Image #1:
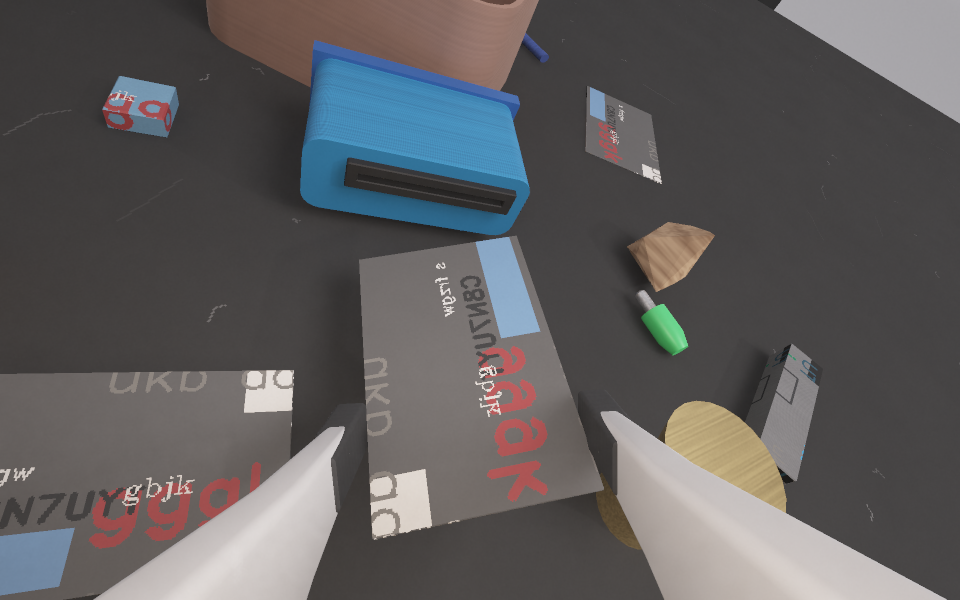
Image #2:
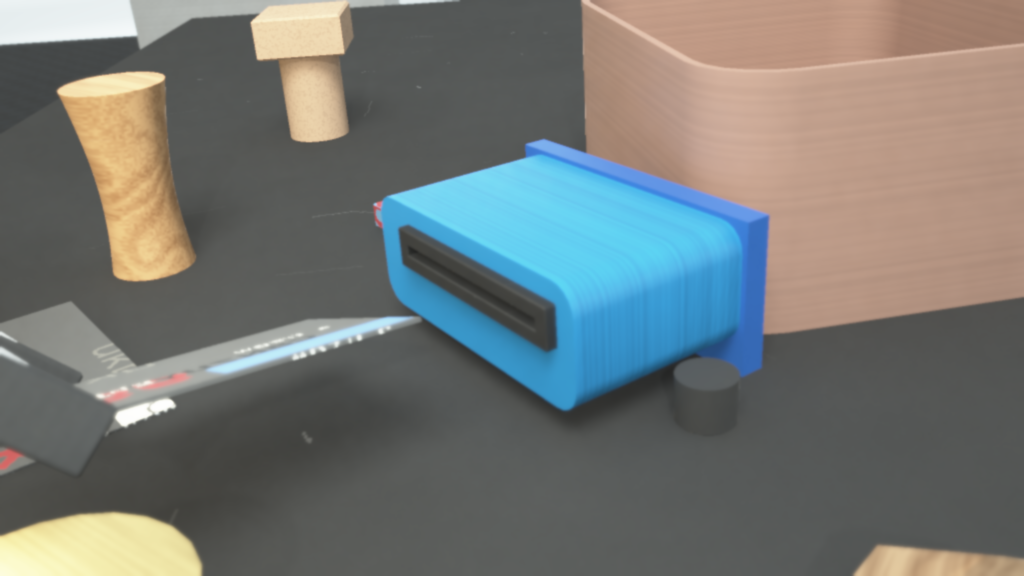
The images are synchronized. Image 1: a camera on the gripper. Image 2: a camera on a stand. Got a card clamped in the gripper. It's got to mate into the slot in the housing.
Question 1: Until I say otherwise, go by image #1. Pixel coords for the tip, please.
(439, 247)
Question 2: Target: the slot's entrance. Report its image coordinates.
(433, 191)
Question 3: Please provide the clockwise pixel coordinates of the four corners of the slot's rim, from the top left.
(357, 174), (503, 201), (501, 206), (356, 180)
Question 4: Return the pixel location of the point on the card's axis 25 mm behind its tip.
(450, 305)
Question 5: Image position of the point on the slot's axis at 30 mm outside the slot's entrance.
(438, 252)
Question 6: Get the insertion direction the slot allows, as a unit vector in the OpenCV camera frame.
[-0.11, -0.82, 0.56]
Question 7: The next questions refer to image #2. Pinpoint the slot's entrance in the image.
(464, 284)
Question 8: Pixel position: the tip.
(360, 320)
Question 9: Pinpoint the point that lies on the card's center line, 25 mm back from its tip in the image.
(255, 350)
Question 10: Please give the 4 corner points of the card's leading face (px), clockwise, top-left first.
(311, 319), (417, 316), (418, 321), (312, 322)
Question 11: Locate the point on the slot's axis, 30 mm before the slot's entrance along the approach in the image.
(351, 323)
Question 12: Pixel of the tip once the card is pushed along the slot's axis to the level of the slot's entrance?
(465, 283)
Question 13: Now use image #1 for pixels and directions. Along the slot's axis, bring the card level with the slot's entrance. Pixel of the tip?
(434, 191)
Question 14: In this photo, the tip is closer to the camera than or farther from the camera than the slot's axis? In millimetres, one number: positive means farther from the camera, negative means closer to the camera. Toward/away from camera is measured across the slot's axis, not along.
-0.1
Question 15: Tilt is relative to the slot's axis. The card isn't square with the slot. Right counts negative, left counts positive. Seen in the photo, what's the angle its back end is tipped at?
-5°
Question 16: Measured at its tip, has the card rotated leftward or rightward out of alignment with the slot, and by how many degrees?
Leftward, 5°
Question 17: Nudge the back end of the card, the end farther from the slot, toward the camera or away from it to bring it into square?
Away from it
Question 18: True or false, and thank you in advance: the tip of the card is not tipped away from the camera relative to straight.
False
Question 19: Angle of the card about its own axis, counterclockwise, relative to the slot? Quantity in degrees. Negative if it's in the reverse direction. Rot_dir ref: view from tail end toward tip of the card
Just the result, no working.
20
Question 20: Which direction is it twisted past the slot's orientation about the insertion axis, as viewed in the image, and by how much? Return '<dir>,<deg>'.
counterclockwise,20
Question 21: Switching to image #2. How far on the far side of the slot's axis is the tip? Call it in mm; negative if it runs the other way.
-0.4
